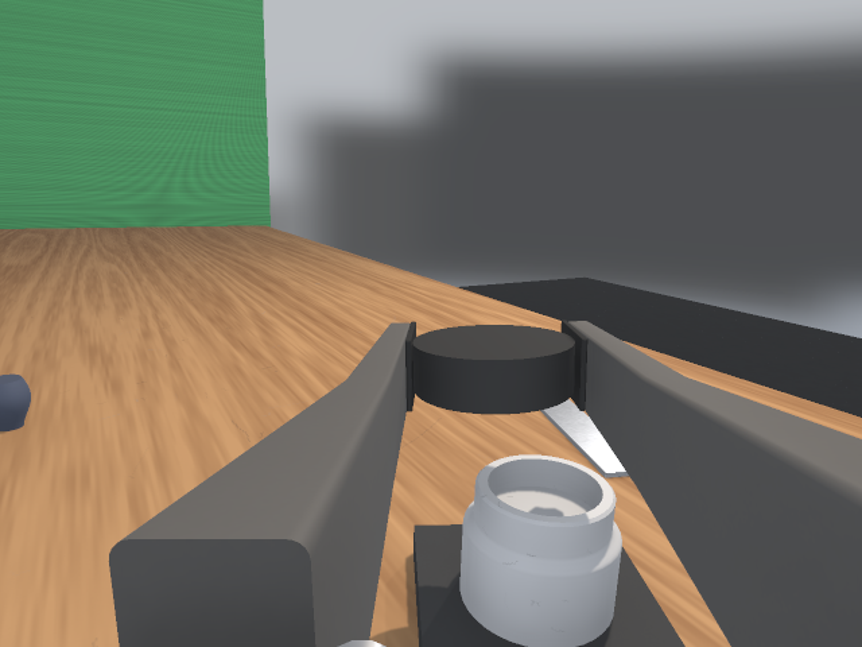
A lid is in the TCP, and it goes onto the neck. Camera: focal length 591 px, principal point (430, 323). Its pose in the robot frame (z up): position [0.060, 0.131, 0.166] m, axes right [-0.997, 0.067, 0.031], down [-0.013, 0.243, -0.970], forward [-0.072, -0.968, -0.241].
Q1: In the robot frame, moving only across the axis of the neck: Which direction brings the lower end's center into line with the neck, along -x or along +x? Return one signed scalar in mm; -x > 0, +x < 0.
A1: 15.0

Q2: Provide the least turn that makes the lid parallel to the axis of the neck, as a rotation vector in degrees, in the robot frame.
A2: [-3, -3, 0]

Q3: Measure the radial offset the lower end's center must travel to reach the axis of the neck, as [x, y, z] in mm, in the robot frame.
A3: [-15.0, 1.0, 0.0]

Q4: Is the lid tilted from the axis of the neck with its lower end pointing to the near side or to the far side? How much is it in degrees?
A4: 2° to the near side

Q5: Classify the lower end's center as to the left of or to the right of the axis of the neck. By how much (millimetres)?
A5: 14.8 mm left

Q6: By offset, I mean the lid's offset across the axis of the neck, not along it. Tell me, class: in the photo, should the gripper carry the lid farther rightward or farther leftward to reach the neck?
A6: It should carry it farther rightward.
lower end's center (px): (492, 388)
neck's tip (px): (544, 485)
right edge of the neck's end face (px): (612, 492)
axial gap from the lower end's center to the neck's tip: 26.4 mm
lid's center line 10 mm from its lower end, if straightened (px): (495, 349)
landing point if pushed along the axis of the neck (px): (487, 483)
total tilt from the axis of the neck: 4°
